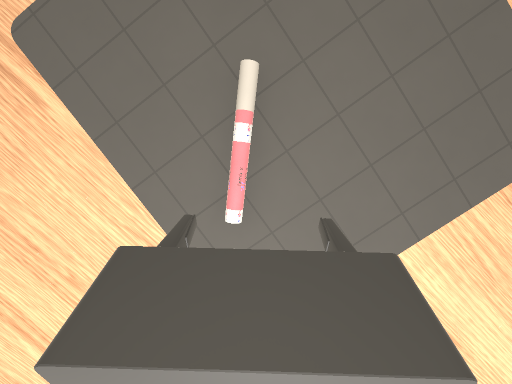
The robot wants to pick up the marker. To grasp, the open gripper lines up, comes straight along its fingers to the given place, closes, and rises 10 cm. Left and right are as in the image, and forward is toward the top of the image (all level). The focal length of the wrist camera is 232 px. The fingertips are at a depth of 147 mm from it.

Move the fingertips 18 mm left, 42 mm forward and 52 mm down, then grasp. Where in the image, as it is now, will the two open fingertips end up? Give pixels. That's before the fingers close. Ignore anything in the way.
(189, 154) and (283, 156)

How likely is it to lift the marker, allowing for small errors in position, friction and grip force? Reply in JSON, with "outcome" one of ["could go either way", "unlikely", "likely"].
{"outcome": "unlikely"}

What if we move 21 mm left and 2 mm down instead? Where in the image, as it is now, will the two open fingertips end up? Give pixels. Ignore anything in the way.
(165, 218) and (285, 221)

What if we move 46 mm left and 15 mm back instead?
(127, 241) and (247, 244)
